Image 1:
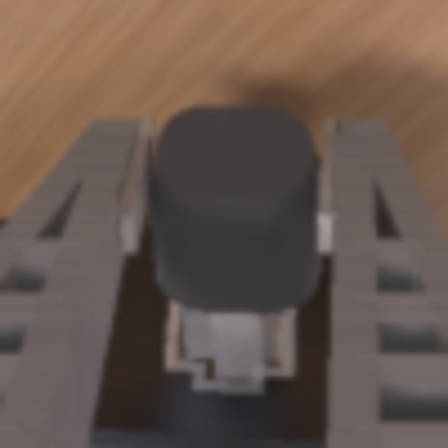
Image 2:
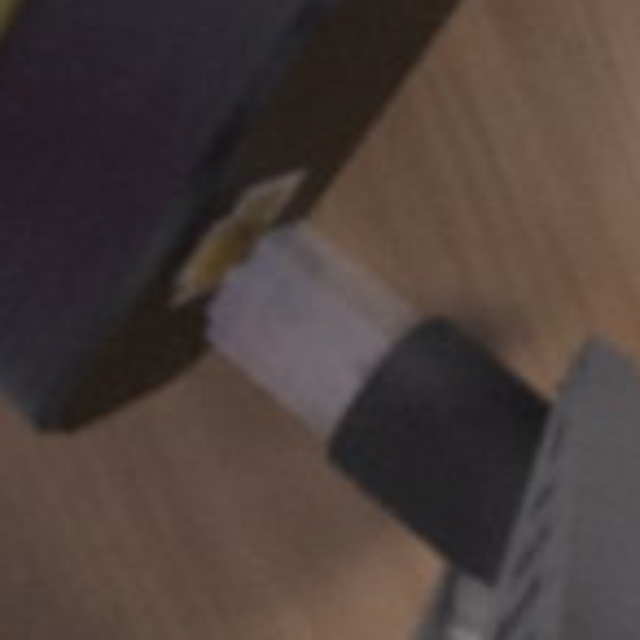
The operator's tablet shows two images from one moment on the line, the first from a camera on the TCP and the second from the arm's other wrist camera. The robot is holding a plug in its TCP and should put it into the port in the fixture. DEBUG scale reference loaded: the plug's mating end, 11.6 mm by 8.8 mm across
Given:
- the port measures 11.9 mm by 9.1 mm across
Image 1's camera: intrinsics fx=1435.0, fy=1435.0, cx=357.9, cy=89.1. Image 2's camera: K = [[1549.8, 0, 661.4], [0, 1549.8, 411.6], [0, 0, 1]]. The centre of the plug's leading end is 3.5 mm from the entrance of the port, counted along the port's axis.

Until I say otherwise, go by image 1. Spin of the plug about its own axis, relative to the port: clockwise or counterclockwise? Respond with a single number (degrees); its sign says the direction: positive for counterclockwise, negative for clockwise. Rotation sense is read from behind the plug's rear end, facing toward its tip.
0
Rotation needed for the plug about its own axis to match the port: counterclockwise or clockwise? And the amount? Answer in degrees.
0°
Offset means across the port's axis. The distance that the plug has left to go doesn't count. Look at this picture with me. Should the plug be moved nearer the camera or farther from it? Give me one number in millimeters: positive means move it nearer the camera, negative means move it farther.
-1.4 mm
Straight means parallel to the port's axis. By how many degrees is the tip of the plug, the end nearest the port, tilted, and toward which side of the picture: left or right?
5° to the right
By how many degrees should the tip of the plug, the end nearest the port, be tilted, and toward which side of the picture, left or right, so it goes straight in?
5° to the left
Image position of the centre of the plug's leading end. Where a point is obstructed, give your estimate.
(241, 333)
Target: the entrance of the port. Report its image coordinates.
(231, 336)
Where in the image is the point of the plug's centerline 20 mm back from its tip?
(238, 239)
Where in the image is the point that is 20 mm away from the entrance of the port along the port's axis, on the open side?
(243, 241)
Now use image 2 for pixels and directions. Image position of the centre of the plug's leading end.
(252, 276)
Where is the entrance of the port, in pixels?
(238, 237)
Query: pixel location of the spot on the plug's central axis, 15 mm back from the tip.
(382, 385)
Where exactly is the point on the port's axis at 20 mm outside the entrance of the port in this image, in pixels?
(403, 393)
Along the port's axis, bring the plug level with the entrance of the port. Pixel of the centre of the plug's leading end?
(223, 249)
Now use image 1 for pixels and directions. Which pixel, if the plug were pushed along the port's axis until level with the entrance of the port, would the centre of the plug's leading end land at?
(239, 348)
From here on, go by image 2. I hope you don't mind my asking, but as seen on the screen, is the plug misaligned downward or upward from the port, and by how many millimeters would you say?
Downward, 1.6 mm
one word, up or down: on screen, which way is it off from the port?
down
